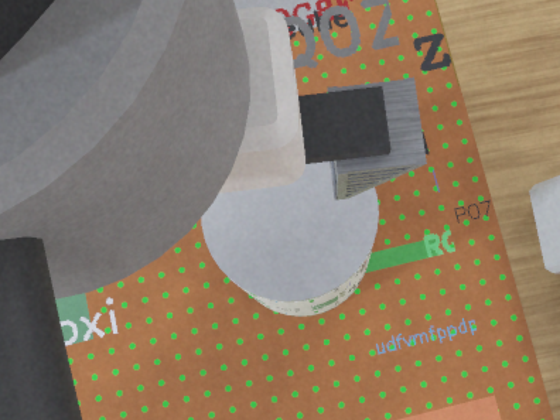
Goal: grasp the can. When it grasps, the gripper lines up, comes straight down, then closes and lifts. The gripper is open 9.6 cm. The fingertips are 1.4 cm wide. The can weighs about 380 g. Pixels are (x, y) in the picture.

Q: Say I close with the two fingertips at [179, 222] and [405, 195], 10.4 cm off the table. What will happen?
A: It's held firmly, and lifts cleanly.
